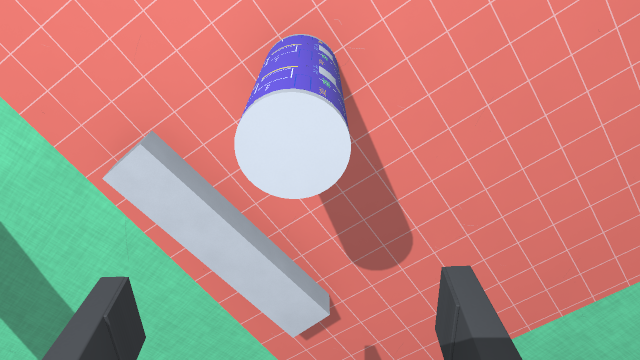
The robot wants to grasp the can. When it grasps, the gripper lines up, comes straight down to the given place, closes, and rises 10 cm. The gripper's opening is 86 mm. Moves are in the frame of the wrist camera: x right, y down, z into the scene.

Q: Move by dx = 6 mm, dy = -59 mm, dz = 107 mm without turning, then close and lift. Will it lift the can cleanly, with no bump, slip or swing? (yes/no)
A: yes

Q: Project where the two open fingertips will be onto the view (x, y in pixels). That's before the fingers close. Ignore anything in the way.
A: (230, 137) and (396, 132)

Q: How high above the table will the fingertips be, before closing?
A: 104 mm
